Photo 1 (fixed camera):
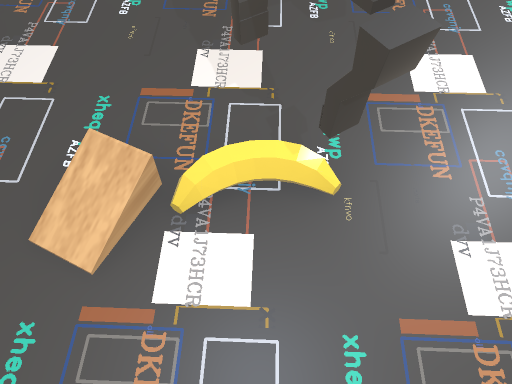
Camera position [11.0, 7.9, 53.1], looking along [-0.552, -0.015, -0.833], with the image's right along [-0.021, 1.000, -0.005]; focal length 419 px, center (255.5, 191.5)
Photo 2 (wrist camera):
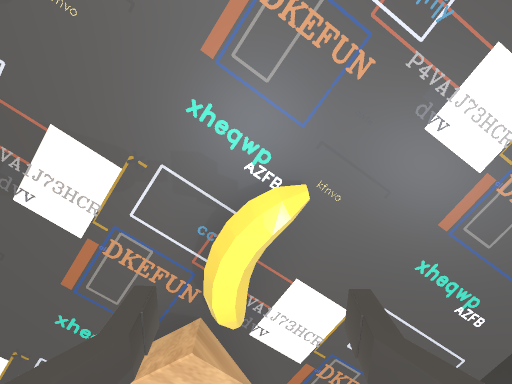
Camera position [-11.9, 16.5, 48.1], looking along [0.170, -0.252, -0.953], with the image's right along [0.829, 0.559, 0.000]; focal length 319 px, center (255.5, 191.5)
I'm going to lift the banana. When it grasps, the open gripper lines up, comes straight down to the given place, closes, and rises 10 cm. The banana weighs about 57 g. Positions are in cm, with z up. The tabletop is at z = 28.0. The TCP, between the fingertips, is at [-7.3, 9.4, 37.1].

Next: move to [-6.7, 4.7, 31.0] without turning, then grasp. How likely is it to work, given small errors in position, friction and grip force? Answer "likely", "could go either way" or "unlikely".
unlikely

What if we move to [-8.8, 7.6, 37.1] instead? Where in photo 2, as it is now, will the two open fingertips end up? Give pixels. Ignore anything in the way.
[106, 320] and [291, 322]

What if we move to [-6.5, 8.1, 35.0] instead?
[173, 304] and [331, 306]

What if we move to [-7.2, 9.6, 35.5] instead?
[172, 281] and [340, 284]

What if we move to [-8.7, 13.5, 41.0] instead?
[142, 267] and [446, 272]

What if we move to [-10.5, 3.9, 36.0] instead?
[49, 340] and [214, 342]

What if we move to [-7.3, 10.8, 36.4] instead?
[178, 272] and [361, 275]

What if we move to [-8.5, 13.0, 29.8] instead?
[206, 174] and [335, 176]

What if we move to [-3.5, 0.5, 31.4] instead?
[169, 371] and [284, 373]
